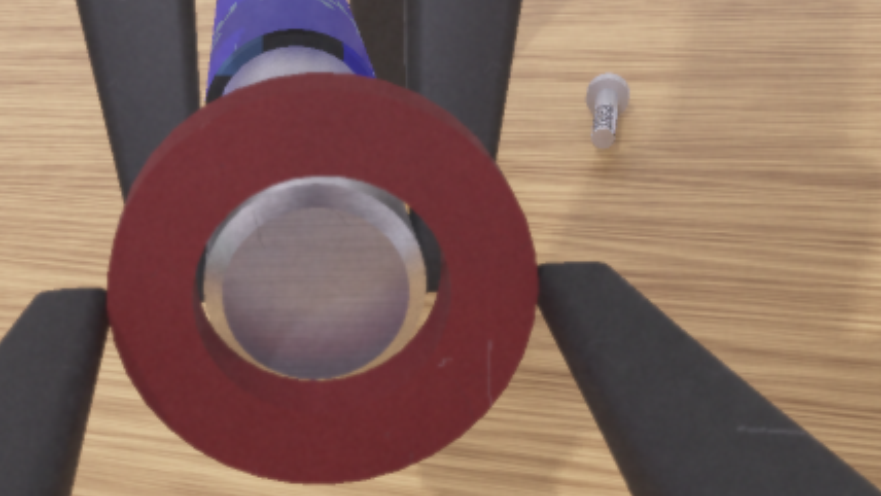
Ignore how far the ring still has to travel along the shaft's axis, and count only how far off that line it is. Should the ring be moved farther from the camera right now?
Yes
